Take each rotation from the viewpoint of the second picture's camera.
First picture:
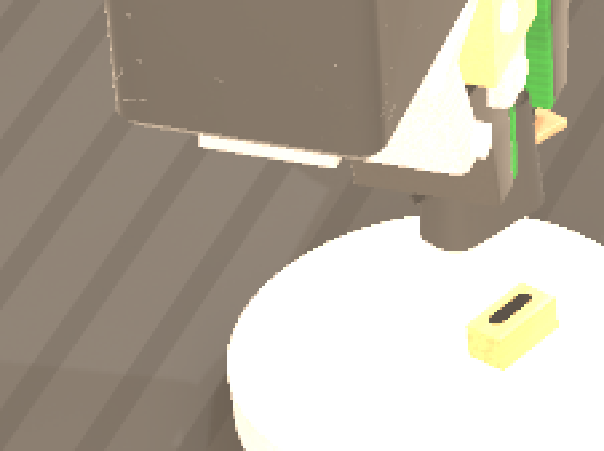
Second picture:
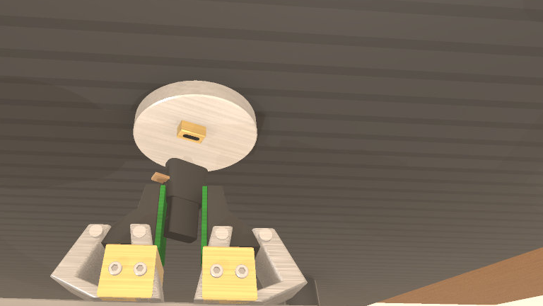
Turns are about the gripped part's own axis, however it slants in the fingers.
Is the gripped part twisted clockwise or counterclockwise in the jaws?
clockwise
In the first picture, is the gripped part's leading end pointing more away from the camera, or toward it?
away
